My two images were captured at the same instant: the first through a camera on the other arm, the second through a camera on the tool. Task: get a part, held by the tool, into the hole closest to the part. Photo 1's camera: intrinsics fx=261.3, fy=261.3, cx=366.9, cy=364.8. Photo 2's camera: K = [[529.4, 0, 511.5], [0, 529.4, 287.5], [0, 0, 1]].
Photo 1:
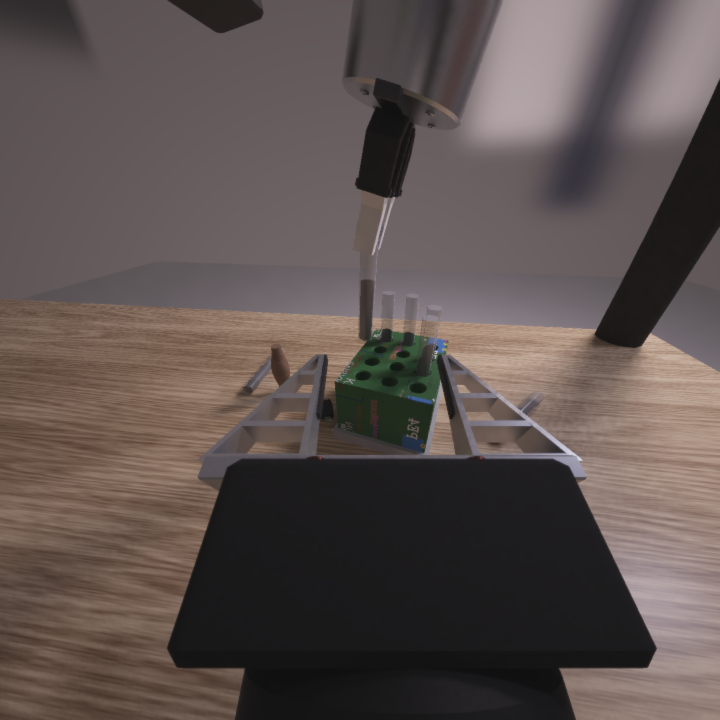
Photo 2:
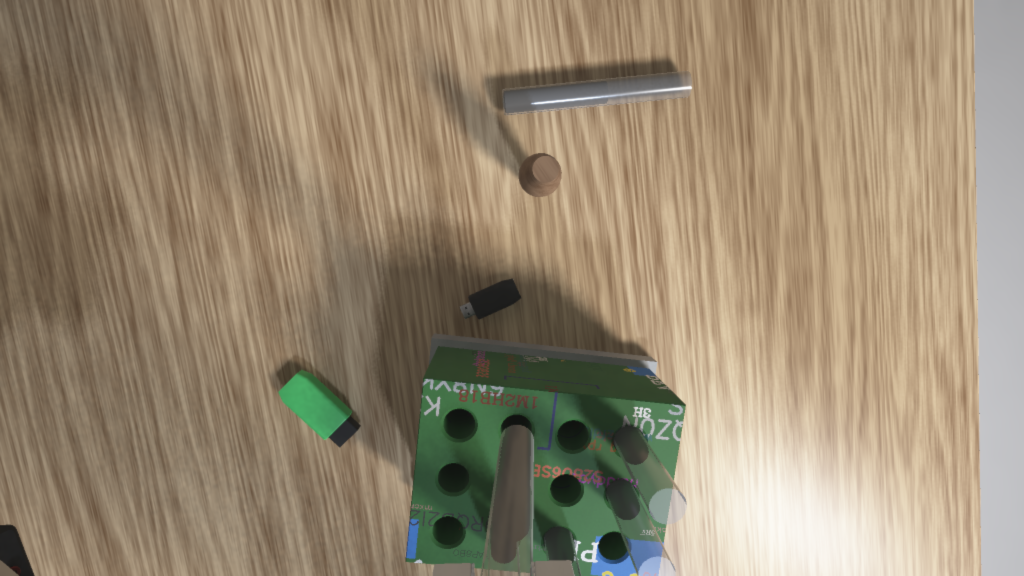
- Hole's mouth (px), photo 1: (371, 361)

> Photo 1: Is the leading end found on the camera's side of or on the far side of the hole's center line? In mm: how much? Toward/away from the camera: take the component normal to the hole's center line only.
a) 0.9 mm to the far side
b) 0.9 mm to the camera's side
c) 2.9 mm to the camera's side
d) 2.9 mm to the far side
a

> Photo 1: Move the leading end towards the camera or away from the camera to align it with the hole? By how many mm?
0.9 mm towards
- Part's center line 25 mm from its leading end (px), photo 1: (366, 315)

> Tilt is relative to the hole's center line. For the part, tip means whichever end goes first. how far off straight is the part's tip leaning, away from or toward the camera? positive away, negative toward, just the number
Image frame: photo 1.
+4.7°

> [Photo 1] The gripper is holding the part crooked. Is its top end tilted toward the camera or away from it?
toward
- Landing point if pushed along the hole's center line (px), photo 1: (365, 360)
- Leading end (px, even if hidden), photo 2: (517, 439)

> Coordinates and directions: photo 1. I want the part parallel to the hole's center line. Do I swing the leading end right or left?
Right
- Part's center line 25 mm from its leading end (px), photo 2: (514, 471)
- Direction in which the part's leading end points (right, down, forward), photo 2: [0.04, -0.18, 0.98]
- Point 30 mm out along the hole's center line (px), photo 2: (519, 459)
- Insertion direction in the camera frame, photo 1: [-0.01, 0.84, 0.55]

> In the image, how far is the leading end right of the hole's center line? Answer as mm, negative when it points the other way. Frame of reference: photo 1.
-6.8

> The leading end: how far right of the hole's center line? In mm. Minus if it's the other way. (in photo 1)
-6.8
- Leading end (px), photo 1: (365, 338)
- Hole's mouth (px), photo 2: (516, 430)
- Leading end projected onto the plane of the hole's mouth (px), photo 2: (515, 416)
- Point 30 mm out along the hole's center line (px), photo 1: (372, 335)

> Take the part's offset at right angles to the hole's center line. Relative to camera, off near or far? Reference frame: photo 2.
Near

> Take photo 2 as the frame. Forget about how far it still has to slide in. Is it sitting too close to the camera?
Yes

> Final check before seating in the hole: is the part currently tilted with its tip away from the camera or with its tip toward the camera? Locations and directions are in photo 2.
It is tilted with its tip 2.8° toward the camera.

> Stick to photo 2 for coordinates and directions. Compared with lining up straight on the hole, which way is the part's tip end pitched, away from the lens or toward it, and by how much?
Toward the lens, 2.8°
